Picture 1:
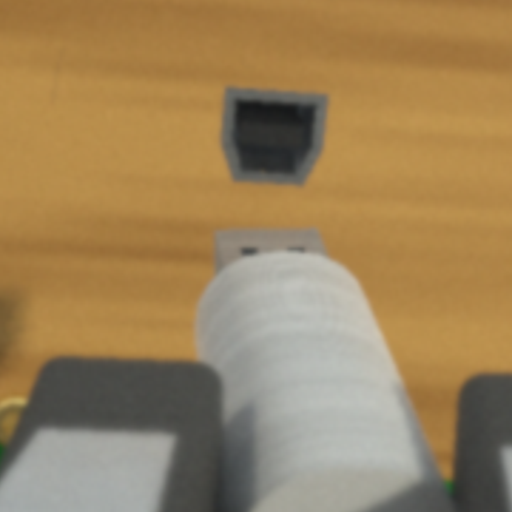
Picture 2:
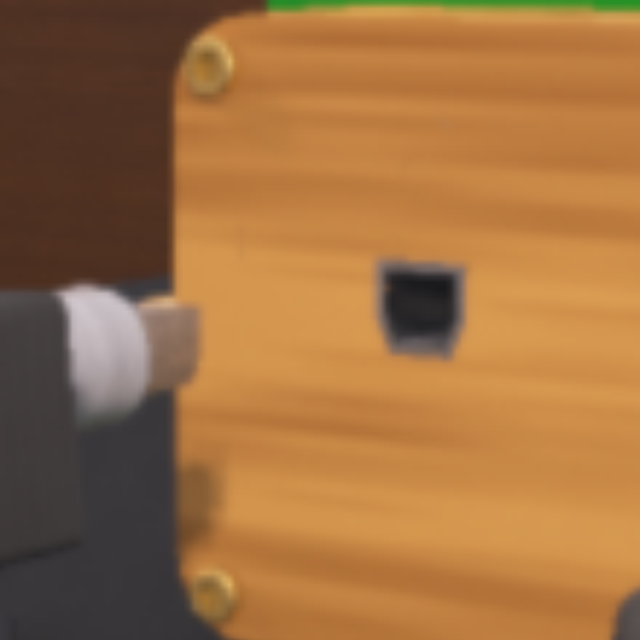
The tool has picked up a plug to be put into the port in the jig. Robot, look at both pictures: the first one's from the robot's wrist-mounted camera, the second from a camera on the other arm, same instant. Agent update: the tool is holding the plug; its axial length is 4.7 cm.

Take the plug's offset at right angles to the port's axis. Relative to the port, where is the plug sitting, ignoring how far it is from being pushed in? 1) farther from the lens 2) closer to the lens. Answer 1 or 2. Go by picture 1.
2
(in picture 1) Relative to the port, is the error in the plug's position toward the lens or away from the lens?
Toward the lens
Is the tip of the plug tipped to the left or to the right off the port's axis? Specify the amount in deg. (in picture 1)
Left, 2°
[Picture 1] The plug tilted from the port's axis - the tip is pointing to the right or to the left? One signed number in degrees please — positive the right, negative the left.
-2
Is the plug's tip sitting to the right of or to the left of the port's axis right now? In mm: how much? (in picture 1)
Left, 3.2 mm
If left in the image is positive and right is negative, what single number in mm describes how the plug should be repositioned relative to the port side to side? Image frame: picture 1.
-3.2 mm
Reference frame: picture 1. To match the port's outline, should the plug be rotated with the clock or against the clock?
with
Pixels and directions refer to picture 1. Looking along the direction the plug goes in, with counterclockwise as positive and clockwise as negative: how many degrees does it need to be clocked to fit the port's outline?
-4°
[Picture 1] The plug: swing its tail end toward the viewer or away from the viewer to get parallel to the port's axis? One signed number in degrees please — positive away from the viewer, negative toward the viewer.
+2
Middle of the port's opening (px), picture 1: [272, 137]
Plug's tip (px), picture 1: [265, 272]
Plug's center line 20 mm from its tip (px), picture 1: [293, 370]
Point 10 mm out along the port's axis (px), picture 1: [280, 169]
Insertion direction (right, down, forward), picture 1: [-0.09, -0.45, 0.89]
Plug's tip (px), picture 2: [166, 344]
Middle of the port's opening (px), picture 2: [420, 309]
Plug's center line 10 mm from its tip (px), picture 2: [104, 354]
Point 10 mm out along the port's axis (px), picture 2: [372, 322]
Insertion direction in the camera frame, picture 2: [0.54, -0.22, 0.81]
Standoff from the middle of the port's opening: 41.2 mm
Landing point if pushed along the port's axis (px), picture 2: [387, 289]
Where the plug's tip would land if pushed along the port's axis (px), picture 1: [235, 117]
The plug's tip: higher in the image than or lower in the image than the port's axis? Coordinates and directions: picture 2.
Higher
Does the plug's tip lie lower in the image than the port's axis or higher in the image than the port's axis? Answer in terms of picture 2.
Higher
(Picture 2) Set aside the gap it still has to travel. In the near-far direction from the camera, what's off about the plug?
It's too far from the camera.
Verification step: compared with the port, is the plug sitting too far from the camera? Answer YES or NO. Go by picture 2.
YES
